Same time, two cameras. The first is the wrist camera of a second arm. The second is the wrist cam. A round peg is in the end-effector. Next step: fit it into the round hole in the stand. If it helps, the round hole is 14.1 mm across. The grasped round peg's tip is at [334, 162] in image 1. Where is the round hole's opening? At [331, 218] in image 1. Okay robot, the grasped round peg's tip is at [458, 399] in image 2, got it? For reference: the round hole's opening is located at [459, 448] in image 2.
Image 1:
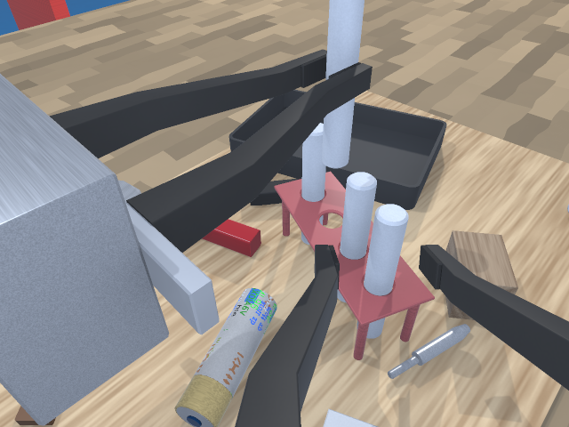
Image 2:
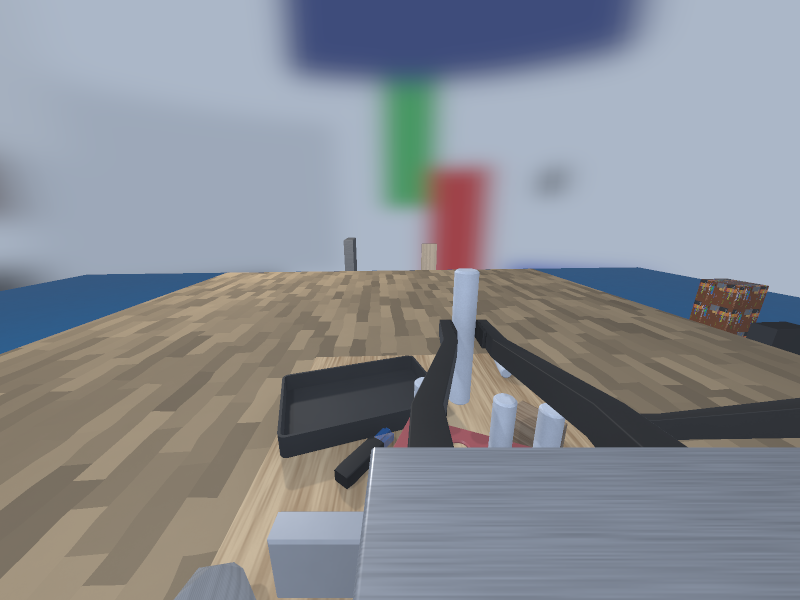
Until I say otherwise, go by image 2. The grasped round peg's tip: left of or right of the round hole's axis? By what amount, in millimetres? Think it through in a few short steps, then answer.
Bottom at [458, 399], round hole at [459, 448]
Gap along the axis ≈ 37.1 mm
Pushed straight in, it lands at [455, 446]
Its miss has a component of 3.6 px left
Scale that way ≈ 1.52 px/mm
Offset = 3.6 / 1.52 = 2.4 mm
Answer: 2.4 mm left
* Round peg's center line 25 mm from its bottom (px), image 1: [338, 118]
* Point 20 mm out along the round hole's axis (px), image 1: [333, 191]
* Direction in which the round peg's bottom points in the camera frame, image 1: [0.02, 0.75, 0.66]
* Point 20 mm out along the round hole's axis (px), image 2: [460, 423]
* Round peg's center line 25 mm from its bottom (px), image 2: [460, 364]
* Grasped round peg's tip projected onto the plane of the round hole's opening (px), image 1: [330, 215]
